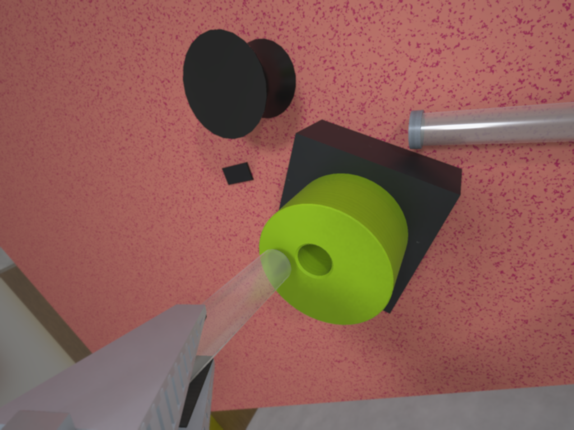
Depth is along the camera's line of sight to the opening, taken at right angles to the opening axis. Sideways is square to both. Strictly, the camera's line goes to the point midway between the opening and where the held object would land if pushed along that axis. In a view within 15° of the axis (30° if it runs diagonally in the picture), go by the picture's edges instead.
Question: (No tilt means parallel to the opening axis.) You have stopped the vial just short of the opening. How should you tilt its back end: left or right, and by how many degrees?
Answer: Right, 4°

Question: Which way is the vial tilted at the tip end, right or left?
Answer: Right

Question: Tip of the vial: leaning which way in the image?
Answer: Right

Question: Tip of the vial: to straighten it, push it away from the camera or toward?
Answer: Toward

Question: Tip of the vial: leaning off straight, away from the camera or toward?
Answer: Away

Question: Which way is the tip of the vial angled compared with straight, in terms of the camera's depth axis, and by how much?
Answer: Away from the camera, 5°

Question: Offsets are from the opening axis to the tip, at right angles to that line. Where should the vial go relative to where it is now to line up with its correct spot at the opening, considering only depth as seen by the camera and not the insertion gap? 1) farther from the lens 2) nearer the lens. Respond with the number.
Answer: 2

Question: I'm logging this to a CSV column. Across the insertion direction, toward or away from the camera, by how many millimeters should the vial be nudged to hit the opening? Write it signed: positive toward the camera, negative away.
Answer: 16

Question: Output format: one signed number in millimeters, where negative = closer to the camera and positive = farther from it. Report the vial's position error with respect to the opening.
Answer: 16

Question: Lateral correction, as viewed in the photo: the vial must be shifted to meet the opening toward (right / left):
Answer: Right

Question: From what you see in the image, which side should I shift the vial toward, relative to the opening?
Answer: The right

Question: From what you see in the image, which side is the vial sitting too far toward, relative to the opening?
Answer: The left
